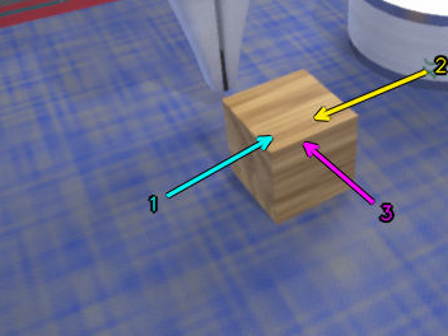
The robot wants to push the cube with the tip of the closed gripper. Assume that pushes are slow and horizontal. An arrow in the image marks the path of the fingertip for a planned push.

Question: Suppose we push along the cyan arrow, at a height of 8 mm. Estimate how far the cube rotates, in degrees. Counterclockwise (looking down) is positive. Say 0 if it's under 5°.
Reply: -47
